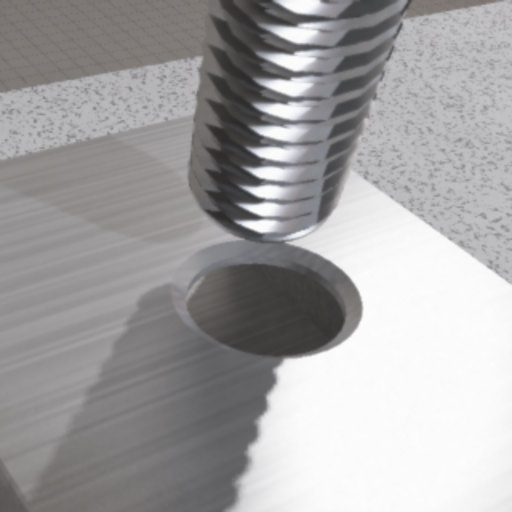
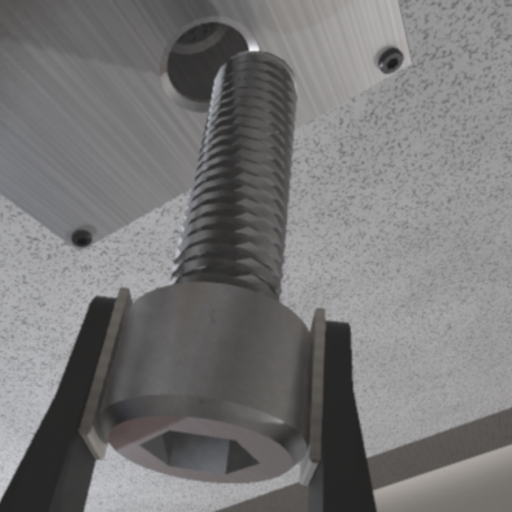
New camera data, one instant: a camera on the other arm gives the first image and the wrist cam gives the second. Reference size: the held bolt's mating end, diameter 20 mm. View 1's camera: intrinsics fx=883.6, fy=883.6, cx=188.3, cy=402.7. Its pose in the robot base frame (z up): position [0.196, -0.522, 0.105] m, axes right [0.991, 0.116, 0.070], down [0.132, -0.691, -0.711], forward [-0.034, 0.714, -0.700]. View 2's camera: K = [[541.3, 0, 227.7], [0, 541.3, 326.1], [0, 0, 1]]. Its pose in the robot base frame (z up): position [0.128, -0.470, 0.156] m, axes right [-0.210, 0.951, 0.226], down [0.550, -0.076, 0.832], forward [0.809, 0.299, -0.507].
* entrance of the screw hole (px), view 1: (267, 294)
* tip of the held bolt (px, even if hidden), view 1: (263, 183)
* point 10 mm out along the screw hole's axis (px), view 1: (278, 228)
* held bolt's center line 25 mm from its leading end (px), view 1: (300, 23)
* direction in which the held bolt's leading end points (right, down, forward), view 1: [-0.08, 0.43, 0.90]
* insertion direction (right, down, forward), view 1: [-0.07, 0.71, 0.70]
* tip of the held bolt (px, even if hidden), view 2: (256, 88)
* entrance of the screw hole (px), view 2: (210, 68)
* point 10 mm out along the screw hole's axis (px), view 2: (219, 93)
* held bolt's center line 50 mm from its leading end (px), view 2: (231, 250)
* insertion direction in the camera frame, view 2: [-0.23, -0.83, 0.51]
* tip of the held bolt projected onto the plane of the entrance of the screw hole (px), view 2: (245, 61)
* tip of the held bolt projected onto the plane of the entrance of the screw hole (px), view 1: (252, 255)
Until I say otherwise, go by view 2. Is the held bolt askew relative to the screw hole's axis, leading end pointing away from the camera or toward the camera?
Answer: away
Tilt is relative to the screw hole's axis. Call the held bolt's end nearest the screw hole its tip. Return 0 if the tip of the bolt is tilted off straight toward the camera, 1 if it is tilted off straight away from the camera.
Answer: 1
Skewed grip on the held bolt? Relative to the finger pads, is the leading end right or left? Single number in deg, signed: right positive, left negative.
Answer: 0
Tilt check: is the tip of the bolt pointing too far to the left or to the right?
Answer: right
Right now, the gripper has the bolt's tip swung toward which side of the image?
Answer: Right
